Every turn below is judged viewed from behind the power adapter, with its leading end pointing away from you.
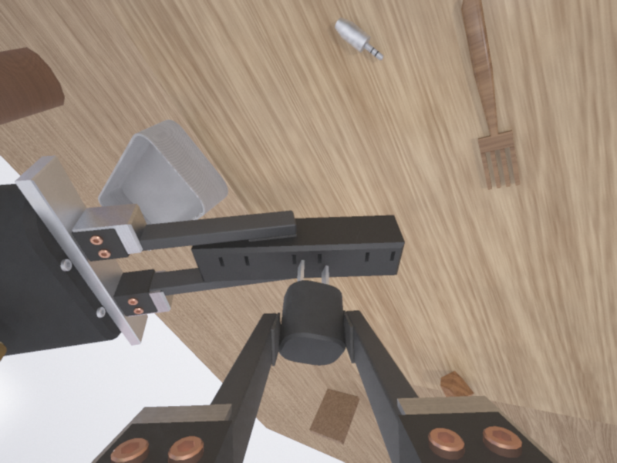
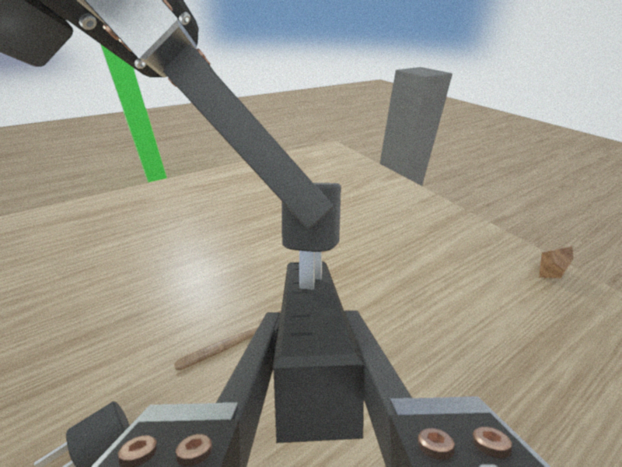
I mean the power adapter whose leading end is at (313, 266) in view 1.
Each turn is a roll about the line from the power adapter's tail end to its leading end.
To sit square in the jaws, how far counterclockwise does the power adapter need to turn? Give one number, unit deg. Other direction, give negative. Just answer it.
+19
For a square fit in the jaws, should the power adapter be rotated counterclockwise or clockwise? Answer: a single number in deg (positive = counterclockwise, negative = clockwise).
+19
